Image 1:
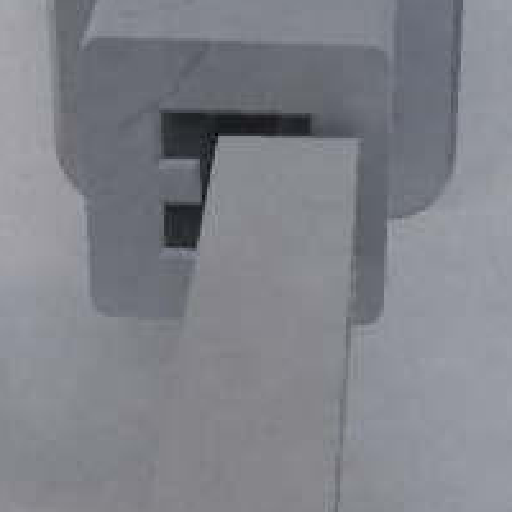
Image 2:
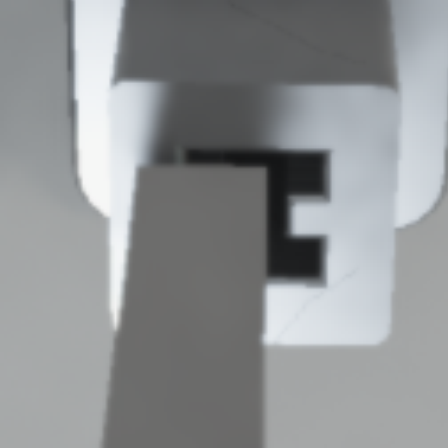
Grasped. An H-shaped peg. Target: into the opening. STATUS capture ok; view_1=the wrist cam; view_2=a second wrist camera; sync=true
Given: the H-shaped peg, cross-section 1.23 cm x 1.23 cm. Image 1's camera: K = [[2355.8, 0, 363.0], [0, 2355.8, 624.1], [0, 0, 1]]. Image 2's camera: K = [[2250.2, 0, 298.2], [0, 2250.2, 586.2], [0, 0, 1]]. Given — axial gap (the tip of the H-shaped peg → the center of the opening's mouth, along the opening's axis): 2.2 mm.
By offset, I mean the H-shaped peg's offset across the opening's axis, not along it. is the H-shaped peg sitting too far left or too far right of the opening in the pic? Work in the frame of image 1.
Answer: too far right
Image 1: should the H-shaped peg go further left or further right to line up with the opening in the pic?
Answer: further left
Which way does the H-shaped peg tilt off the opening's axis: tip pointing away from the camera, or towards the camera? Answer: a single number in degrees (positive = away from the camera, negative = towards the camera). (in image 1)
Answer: 0.0
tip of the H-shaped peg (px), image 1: (288, 201)
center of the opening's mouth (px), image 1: (236, 186)
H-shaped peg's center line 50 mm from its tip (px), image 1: (252, 497)
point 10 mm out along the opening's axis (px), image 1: (228, 235)
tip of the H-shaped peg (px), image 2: (202, 225)
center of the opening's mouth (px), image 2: (253, 218)
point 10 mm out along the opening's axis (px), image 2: (252, 266)
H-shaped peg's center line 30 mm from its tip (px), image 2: (192, 386)
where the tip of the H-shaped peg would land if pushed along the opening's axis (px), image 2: (202, 215)
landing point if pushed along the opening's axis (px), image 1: (289, 190)
